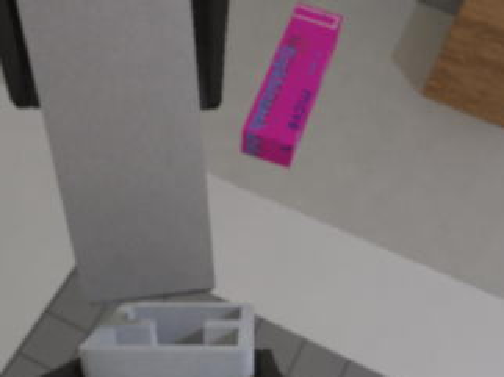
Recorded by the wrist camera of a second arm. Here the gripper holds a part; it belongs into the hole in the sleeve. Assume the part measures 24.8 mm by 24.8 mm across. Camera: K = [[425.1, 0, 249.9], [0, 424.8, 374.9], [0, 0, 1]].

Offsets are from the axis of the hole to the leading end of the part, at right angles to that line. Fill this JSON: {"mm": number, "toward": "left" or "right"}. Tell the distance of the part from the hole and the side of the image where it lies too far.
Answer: {"mm": 5.9, "toward": "left"}
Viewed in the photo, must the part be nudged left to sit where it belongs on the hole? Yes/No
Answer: No
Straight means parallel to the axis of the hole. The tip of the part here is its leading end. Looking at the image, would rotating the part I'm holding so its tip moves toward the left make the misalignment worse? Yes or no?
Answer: No
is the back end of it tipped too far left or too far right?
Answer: left
